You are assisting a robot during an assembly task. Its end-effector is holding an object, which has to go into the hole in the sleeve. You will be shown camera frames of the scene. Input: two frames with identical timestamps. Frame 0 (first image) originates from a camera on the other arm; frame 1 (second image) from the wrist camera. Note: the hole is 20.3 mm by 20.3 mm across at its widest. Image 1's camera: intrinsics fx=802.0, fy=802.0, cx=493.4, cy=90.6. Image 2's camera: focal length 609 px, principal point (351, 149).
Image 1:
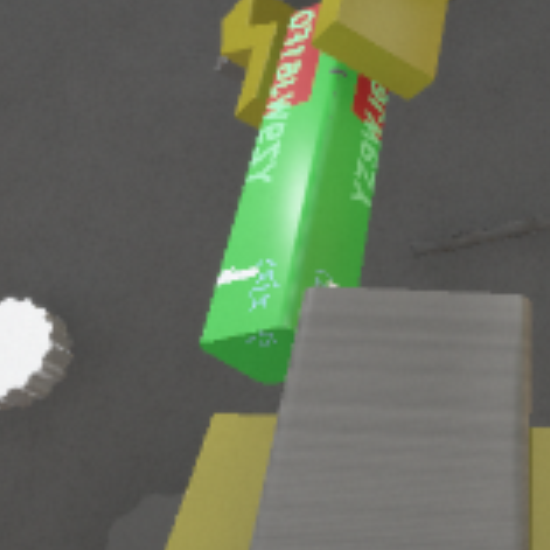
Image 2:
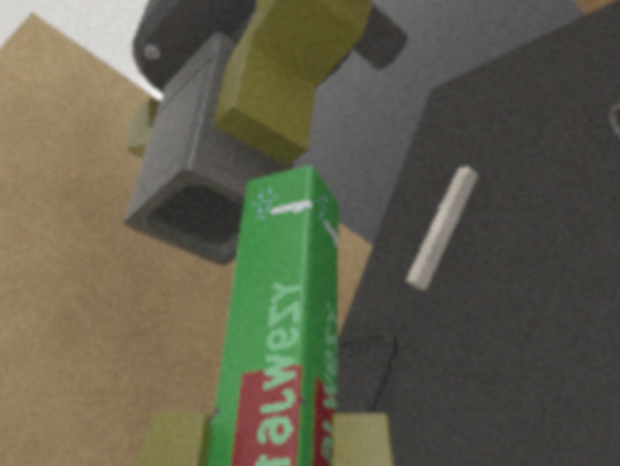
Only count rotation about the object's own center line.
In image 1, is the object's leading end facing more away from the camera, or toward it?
toward
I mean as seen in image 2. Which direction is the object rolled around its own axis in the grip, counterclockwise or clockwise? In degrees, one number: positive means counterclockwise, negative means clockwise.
22
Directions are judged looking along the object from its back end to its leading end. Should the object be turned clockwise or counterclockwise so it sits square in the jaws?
clockwise
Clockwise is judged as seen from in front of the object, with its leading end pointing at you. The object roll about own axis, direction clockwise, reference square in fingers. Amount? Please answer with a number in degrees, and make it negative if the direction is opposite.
22
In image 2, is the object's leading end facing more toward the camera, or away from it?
away
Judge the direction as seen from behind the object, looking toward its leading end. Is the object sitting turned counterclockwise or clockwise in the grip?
counterclockwise
